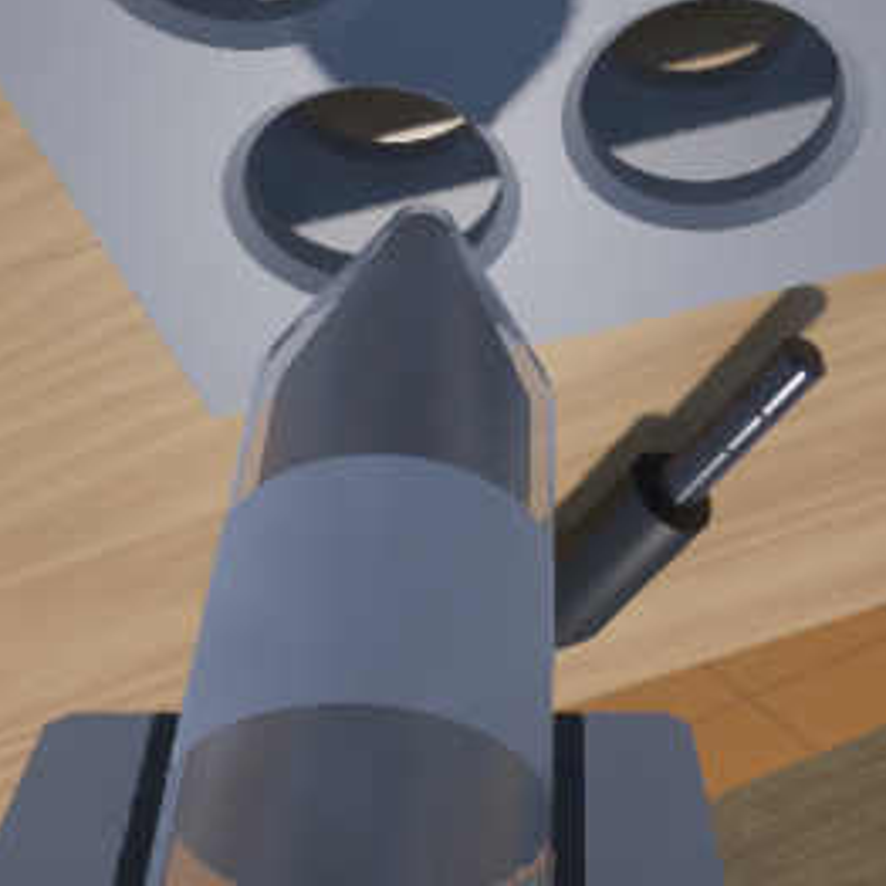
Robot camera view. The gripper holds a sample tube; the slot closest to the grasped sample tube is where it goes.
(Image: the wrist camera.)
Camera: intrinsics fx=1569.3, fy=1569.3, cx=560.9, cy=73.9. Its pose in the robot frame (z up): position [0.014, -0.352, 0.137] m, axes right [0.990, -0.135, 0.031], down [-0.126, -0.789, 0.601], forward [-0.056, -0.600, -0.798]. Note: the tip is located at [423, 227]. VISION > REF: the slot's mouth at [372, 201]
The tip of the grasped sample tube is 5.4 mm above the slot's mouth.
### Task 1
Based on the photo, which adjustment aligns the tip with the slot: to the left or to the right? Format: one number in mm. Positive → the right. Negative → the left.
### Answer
-4.6
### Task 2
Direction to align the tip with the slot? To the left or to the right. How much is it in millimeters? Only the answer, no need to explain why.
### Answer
left, 4.6 mm
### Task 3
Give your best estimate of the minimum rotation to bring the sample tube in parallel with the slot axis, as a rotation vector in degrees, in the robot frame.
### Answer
[2, 2, 0]
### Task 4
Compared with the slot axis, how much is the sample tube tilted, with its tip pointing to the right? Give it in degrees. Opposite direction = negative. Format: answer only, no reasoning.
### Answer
2.0
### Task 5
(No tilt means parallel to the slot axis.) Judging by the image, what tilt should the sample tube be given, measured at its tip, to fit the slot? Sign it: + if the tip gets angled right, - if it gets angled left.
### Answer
-2.0°
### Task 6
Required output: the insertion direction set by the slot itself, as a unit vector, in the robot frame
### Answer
[0.00, 0.00, -1.00]
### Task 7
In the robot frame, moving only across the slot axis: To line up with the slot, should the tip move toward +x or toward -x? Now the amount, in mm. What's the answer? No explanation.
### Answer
-x, 5.0 mm
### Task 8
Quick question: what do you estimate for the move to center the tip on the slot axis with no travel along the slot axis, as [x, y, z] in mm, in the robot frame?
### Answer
[-5.0, -1.0, 0.0]
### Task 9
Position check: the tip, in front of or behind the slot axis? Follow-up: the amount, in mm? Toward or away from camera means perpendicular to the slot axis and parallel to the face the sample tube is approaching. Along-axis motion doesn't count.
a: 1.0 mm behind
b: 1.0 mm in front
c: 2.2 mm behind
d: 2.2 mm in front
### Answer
d
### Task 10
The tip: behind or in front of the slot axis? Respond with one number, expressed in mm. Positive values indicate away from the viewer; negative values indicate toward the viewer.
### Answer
-2.2
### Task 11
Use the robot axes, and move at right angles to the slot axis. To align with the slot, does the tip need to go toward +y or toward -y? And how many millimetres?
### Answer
-y, 1.0 mm
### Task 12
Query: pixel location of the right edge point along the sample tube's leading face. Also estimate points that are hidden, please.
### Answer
[456, 230]
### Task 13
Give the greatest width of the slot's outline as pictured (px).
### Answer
261 px
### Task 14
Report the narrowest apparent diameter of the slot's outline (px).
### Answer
194 px
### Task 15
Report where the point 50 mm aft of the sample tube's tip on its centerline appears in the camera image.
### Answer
[363, 779]
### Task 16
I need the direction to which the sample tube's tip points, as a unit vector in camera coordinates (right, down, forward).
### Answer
[0.00, -0.58, 0.81]
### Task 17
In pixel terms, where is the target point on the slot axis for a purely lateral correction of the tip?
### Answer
[368, 243]
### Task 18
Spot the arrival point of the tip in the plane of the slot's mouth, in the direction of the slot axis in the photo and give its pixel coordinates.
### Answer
[425, 186]
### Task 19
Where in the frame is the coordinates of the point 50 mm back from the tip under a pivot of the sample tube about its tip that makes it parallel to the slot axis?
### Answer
[391, 790]
